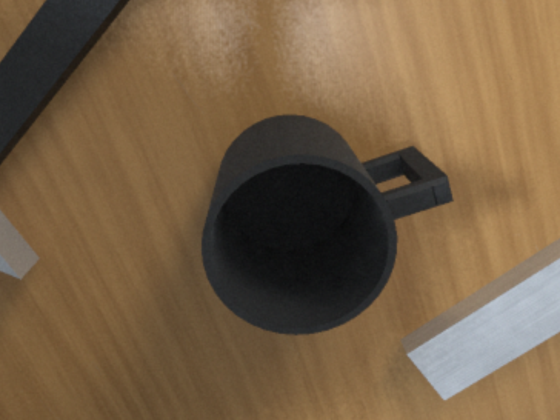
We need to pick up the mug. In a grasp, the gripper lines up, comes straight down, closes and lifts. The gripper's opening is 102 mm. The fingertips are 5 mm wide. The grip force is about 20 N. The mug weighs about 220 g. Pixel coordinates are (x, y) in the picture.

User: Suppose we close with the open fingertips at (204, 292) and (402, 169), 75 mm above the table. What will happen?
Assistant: It's held firmly, and lifts cleanly.
